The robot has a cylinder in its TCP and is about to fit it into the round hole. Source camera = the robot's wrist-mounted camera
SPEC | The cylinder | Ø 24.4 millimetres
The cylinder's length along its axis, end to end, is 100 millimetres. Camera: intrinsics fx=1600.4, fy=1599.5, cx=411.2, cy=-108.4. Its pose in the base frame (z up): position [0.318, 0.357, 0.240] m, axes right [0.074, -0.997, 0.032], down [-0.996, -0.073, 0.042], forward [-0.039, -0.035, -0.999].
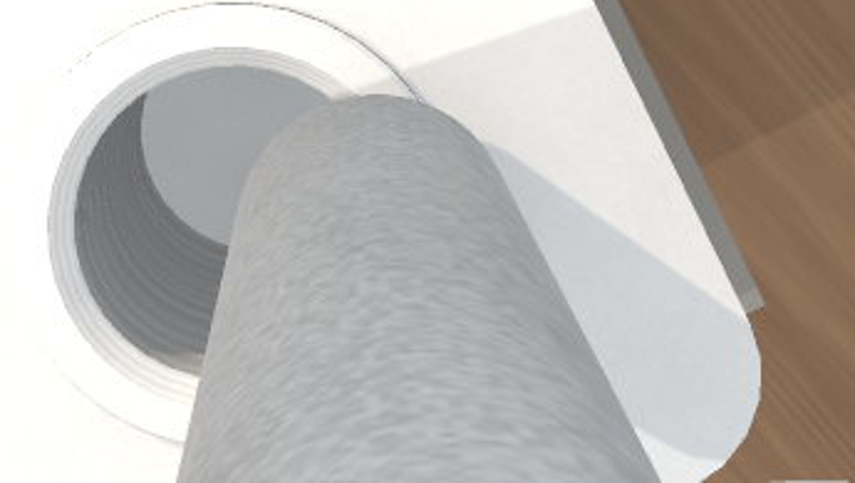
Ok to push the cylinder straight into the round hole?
No. Shift the cylinder 13 mm left. Then push it straight in.
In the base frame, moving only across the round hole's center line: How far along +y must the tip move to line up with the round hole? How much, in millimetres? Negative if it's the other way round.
+13
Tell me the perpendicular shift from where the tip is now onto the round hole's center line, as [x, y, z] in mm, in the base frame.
[-1.2, 12.7, 0.0]
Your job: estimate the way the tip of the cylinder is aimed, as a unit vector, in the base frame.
[-0.01, 0.02, -1.00]
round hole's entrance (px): x=231, y=229
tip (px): x=374, y=231
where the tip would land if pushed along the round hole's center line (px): x=374, y=225
